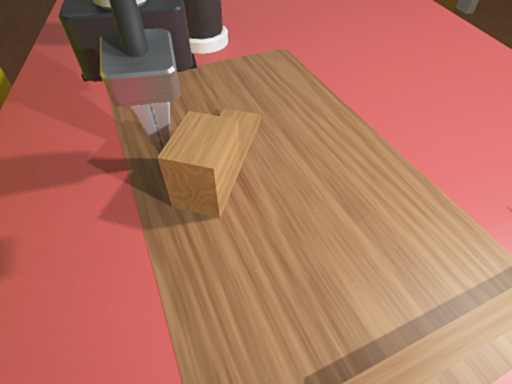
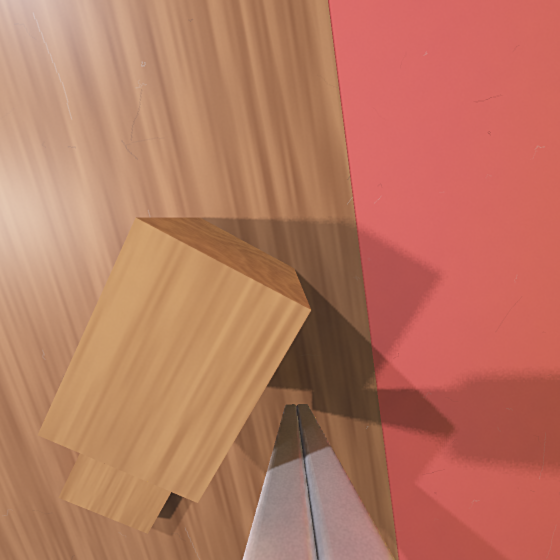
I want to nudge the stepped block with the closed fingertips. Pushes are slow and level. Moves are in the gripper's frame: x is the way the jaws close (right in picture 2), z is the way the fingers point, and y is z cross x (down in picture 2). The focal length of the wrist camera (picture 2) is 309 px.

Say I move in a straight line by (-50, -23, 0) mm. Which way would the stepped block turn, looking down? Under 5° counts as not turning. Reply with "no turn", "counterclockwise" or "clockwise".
clockwise

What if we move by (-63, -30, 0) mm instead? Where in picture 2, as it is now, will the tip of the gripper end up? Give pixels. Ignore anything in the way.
(164, 359)

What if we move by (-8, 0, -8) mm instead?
(281, 423)

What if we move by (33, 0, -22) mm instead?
(377, 442)
